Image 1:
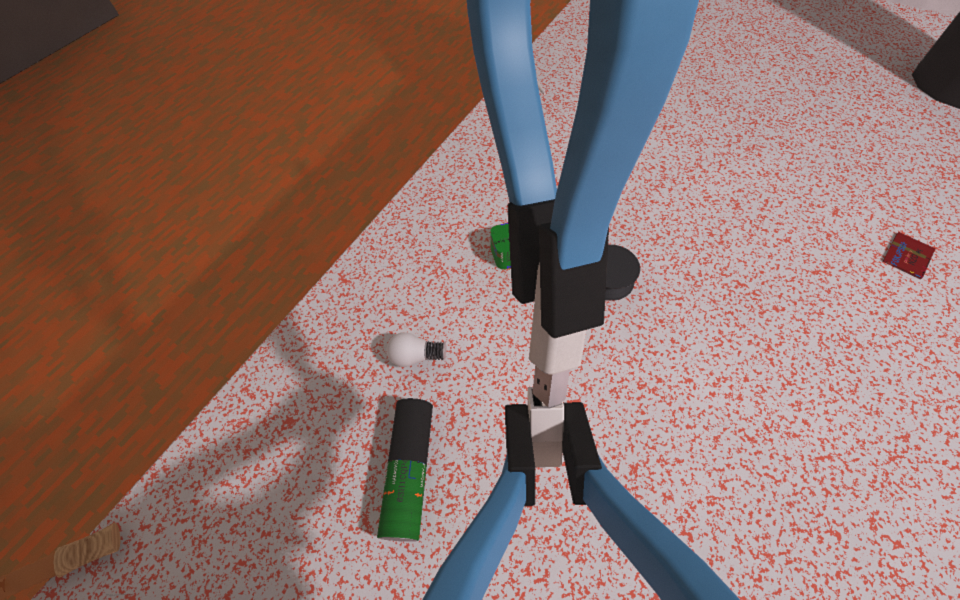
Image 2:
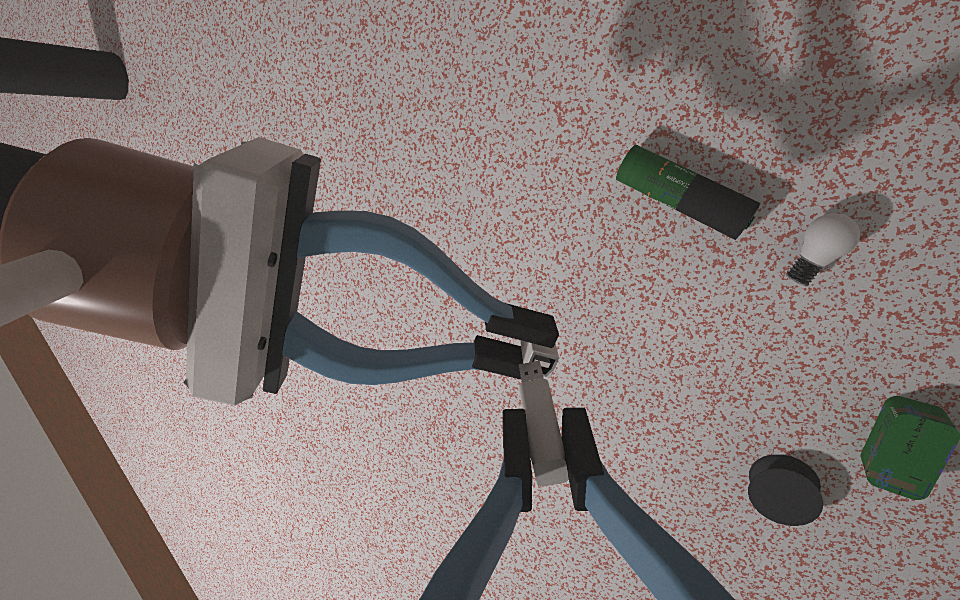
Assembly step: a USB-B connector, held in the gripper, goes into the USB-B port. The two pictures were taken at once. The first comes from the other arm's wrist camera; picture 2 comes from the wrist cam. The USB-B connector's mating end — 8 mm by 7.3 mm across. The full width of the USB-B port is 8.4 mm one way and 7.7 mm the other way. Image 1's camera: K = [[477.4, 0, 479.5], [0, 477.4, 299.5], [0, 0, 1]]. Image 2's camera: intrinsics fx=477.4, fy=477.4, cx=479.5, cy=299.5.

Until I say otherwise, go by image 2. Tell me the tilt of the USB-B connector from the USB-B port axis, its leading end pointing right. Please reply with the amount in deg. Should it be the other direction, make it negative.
-1

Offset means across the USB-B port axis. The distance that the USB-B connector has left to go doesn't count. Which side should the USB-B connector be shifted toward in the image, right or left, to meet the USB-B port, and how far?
Right, 4.5 mm

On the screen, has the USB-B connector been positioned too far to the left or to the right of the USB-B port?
It has been positioned too far to the left.

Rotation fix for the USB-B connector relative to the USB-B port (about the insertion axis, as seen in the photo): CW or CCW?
CW

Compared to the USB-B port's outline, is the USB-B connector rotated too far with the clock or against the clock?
against

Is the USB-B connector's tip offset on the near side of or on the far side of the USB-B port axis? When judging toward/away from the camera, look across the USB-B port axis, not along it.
Near side

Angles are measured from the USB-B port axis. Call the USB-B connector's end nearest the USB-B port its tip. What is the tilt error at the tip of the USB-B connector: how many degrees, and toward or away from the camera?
7° toward the camera

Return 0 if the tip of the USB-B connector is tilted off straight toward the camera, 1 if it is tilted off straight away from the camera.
0
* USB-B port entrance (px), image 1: (545, 397)
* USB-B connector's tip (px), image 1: (549, 397)
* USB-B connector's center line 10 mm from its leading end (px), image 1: (553, 368)
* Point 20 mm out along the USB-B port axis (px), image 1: (546, 342)
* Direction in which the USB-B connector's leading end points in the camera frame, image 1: [-0.05, 0.92, 0.39]
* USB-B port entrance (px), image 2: (541, 364)
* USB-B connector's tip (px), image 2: (530, 369)
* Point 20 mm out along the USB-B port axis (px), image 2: (548, 398)
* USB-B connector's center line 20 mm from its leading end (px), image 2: (538, 408)
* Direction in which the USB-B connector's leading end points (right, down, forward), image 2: [-0.05, -0.56, 0.82]
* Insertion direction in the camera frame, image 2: [0.00, -0.46, 0.89]
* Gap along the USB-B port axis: 0.35 cm
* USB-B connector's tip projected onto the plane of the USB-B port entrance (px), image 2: (529, 363)
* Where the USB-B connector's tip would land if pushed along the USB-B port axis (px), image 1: (549, 407)

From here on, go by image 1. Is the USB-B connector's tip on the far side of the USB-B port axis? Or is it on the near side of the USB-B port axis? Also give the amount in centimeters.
0.46 cm to the near side

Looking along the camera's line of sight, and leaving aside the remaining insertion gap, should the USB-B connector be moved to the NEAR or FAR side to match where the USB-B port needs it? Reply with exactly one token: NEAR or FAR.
FAR
